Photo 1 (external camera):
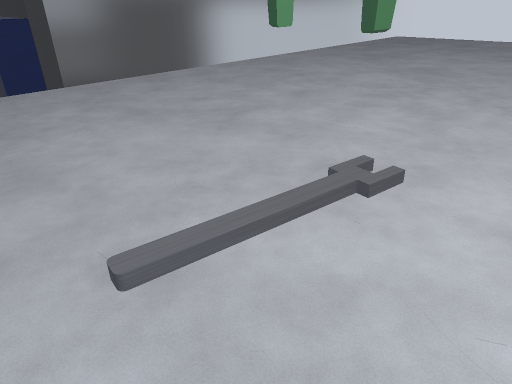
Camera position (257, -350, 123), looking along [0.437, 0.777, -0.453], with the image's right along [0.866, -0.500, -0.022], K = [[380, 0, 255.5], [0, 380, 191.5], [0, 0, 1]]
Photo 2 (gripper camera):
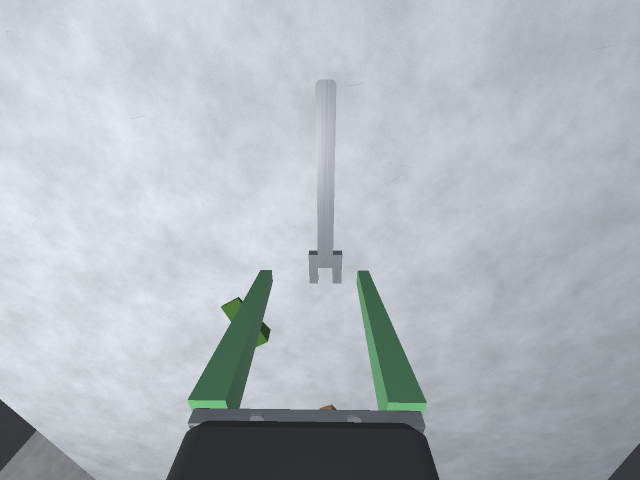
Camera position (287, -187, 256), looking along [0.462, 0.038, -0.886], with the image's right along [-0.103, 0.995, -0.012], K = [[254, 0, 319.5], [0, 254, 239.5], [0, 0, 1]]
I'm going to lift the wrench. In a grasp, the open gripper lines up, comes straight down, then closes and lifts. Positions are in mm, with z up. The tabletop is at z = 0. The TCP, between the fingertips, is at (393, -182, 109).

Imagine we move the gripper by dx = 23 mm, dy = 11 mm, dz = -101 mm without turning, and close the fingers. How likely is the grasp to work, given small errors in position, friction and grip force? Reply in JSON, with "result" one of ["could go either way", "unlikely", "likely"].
{"result": "could go either way"}

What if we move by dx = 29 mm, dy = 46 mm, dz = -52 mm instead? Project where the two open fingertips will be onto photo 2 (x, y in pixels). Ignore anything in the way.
(330, 272) and (393, 273)

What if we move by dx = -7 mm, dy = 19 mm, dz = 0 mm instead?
(300, 269) and (386, 270)
